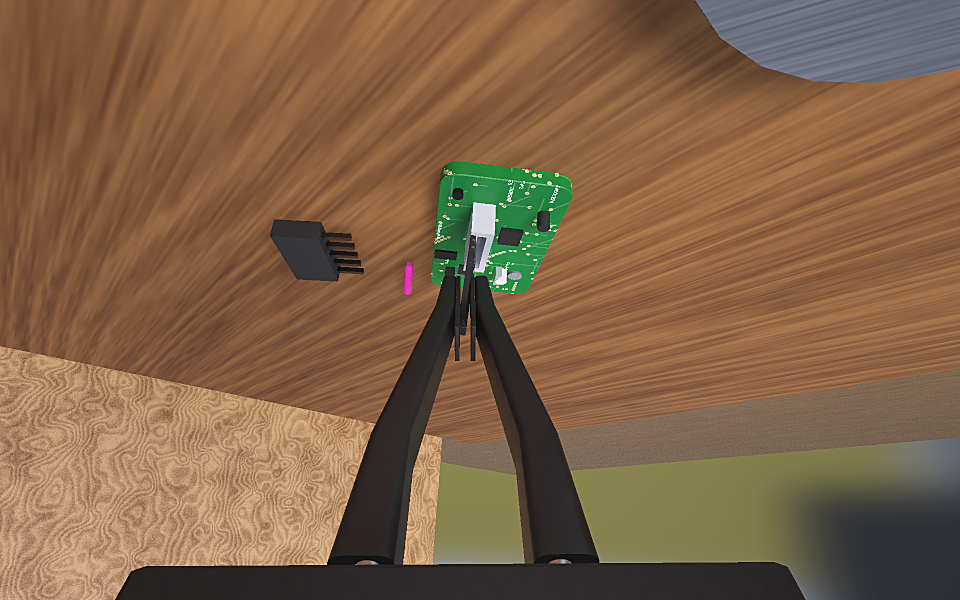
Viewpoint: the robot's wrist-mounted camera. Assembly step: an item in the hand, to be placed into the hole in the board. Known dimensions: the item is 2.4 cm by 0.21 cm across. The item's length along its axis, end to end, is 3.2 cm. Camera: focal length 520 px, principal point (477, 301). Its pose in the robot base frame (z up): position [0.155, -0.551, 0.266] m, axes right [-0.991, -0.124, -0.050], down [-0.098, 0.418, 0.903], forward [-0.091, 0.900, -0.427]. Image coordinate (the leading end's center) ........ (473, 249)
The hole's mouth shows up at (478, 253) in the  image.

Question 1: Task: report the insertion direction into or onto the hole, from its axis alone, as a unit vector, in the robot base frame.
[0.00, 0.00, -1.00]

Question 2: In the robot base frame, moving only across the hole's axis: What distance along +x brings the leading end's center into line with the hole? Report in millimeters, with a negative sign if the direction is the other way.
-3

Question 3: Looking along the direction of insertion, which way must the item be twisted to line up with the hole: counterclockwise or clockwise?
clockwise

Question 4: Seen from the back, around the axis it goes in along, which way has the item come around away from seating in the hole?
Counterclockwise

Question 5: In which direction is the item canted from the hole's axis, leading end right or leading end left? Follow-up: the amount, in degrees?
4° right

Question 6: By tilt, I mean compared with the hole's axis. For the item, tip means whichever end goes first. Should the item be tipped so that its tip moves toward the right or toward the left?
Its tip should move toward the left.

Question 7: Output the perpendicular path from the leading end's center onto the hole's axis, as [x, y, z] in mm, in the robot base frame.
[-2.6, 5.8, 0.0]

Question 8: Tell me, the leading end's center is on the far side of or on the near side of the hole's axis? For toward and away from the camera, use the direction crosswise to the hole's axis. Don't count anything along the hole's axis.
near side

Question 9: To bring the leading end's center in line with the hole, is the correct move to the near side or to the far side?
far side

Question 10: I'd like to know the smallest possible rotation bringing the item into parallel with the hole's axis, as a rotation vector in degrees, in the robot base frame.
[4, -4, 0]

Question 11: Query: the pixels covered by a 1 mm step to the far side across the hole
1.3

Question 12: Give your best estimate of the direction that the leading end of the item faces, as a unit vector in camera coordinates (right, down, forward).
[0.12, -0.92, 0.37]

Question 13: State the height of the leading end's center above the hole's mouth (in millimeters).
2

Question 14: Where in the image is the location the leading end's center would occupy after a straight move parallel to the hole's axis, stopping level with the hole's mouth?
(473, 245)

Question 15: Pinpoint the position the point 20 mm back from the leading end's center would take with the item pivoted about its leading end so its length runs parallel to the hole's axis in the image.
(470, 295)

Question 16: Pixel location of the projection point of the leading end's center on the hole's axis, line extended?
(477, 257)
